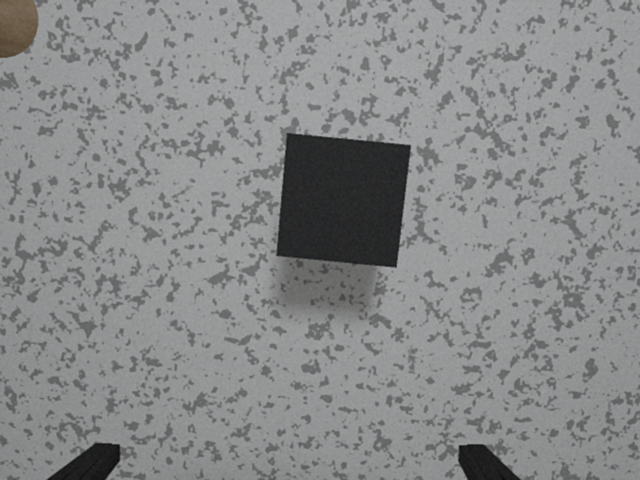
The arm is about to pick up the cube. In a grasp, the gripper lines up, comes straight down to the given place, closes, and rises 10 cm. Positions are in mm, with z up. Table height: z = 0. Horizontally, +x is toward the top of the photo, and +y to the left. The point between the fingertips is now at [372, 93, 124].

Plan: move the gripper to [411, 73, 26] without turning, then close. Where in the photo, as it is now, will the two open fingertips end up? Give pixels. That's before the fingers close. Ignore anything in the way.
[251, 257] and [436, 257]

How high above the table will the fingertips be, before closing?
26 mm

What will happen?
A finger catches its edge, and pushes it aside.
